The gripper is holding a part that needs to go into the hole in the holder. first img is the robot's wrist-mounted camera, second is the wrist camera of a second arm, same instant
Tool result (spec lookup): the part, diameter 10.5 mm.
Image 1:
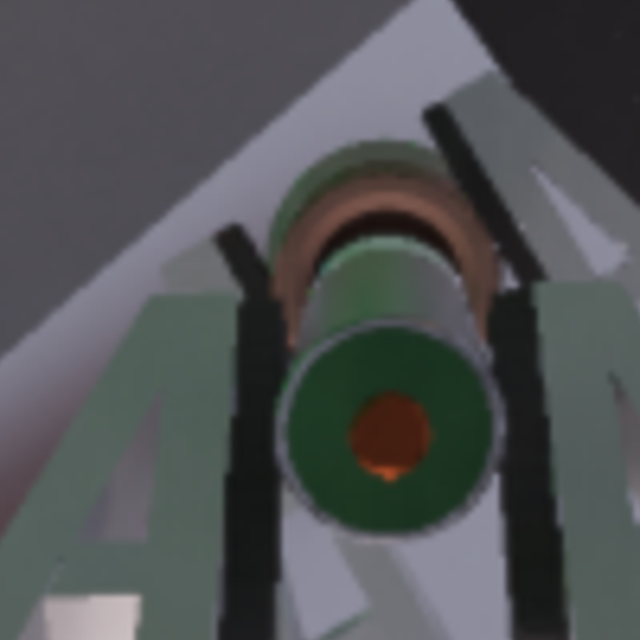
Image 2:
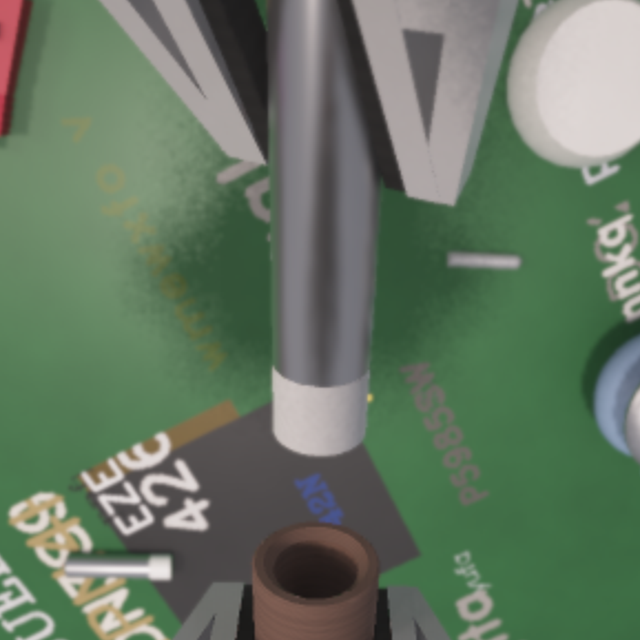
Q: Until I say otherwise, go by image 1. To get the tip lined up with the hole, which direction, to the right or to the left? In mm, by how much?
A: 0 mm
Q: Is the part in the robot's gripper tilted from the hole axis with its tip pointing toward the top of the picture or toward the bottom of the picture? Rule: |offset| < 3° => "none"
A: none
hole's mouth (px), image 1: (386, 285)
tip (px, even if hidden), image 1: (387, 317)
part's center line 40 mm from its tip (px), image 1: (389, 416)
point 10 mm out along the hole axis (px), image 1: (387, 300)
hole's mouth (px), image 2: (316, 561)
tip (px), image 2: (319, 431)
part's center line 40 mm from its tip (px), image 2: (330, 33)
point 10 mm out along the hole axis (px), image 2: (317, 501)
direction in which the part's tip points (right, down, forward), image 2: [-0.05, 0.79, 0.61]
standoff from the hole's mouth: 20 mm
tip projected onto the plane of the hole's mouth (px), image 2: (316, 561)
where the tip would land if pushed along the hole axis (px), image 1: (386, 285)
